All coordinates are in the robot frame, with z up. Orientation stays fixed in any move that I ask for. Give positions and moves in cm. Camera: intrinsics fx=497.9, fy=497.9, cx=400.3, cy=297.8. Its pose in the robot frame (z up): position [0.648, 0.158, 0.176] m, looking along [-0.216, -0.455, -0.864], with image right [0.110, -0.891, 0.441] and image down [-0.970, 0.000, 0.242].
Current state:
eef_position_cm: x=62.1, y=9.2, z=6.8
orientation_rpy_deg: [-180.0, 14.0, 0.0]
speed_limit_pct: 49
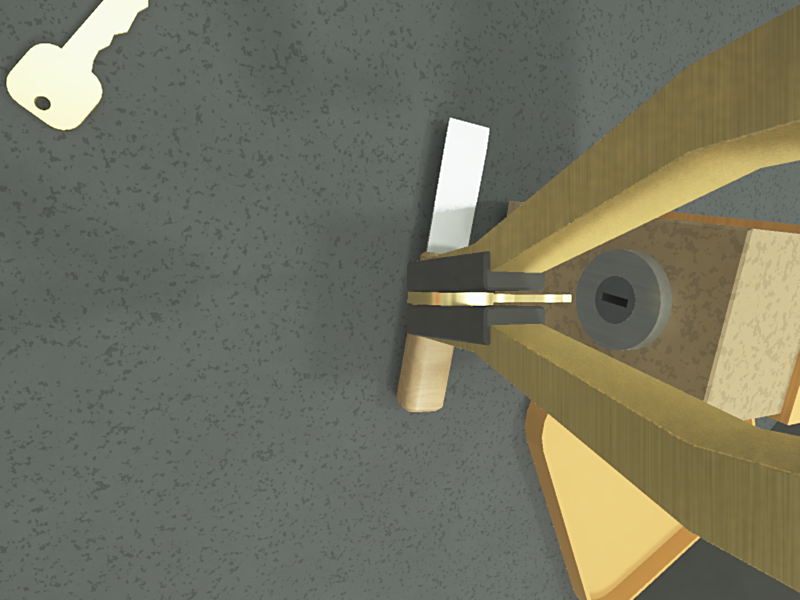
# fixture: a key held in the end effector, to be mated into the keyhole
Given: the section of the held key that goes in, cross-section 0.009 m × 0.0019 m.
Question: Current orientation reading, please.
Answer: [-180.0, 14.0, 0.0]

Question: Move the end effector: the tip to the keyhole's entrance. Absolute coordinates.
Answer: x=62.0, y=7.1, z=6.7

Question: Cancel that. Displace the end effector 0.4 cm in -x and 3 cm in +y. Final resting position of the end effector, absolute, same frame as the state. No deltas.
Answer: x=61.7, y=12.2, z=6.8
